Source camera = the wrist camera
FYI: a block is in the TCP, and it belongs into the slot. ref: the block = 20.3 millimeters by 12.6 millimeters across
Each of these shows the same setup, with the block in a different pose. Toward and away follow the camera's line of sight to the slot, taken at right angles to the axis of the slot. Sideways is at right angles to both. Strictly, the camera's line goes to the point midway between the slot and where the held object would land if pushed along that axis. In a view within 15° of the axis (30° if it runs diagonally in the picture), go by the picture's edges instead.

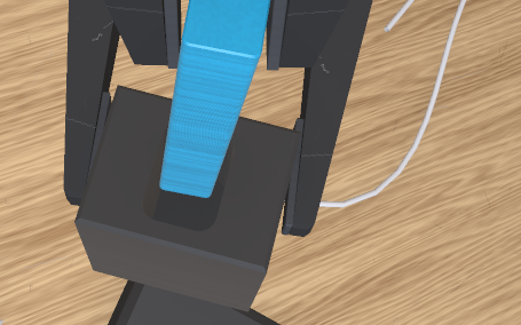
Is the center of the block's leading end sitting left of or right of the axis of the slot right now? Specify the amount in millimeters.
0.4 mm right
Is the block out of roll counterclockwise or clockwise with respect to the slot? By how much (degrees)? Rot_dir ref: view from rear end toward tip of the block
5 degrees counterclockwise
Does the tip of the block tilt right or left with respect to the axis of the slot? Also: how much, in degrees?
3 degrees left
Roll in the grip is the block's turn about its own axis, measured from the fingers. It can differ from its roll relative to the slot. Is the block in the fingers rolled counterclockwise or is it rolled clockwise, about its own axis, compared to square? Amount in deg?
9 degrees clockwise

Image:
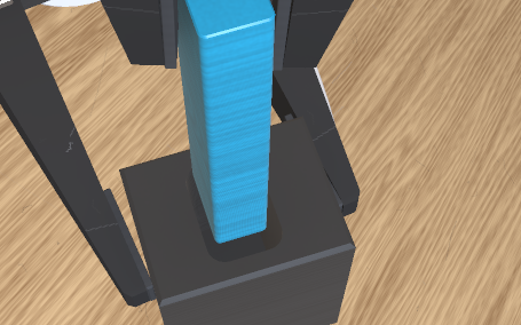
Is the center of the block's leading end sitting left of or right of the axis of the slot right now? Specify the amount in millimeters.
1.0 mm left
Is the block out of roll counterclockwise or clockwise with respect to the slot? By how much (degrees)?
0 degrees
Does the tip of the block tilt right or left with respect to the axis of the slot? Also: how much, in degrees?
0 degrees
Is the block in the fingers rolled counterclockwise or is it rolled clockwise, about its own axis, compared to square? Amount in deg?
18 degrees counterclockwise

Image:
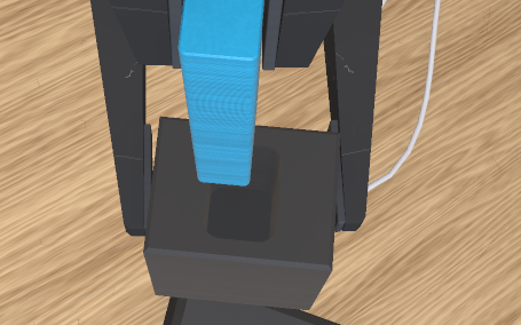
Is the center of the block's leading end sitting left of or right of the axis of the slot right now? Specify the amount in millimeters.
4.9 mm left
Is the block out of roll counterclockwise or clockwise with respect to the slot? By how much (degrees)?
0 degrees
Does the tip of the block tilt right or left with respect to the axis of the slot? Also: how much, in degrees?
1 degree right
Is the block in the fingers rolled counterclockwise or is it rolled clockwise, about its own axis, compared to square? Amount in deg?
5 degrees clockwise

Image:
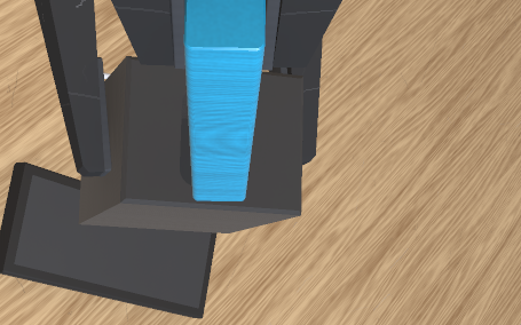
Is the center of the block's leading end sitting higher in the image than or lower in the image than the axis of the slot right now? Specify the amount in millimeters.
5.7 mm lower
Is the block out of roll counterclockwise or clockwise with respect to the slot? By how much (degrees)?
1 degree clockwise
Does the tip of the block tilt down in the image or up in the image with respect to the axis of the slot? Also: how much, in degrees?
17 degrees down
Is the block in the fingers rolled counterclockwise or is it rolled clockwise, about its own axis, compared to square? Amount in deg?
0 degrees

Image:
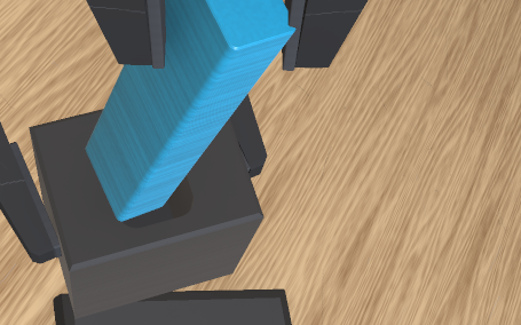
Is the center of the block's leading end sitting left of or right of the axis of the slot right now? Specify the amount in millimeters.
4.9 mm left
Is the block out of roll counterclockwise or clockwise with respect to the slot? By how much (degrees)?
8 degrees counterclockwise
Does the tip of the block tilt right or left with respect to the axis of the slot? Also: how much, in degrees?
11 degrees left
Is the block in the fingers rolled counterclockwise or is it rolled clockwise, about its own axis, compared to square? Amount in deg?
27 degrees counterclockwise

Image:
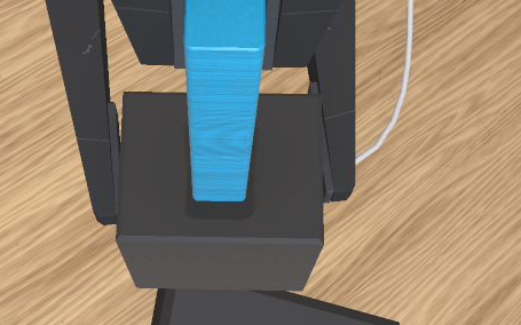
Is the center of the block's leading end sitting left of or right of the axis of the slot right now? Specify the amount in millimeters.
0.0 mm
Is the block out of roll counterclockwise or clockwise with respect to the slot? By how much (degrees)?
0 degrees
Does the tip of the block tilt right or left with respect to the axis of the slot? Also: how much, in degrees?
1 degree left
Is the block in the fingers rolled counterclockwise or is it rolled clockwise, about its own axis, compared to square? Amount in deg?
0 degrees

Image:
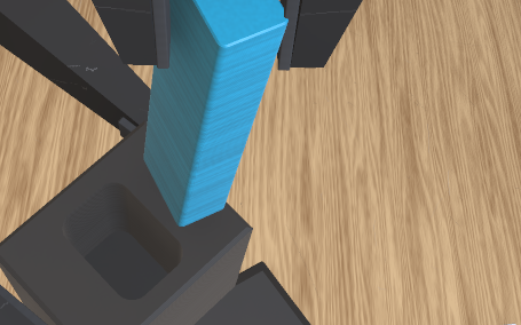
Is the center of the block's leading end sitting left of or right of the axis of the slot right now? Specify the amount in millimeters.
14.8 mm right
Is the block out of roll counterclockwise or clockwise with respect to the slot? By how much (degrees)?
17 degrees clockwise
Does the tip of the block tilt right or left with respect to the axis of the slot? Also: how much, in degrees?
4 degrees left
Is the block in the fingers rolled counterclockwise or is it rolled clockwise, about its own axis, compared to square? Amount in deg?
28 degrees counterclockwise

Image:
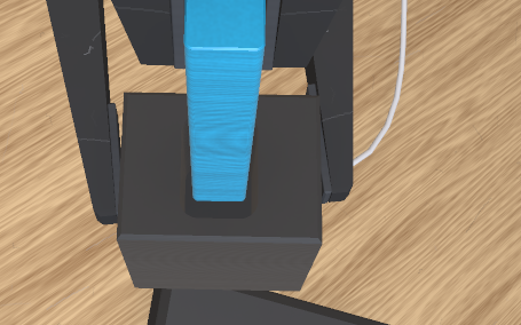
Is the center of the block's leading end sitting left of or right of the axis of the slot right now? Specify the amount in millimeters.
0.0 mm
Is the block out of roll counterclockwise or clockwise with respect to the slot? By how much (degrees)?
0 degrees
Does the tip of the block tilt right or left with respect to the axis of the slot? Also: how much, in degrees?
0 degrees
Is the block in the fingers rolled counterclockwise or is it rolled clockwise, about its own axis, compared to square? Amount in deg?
0 degrees
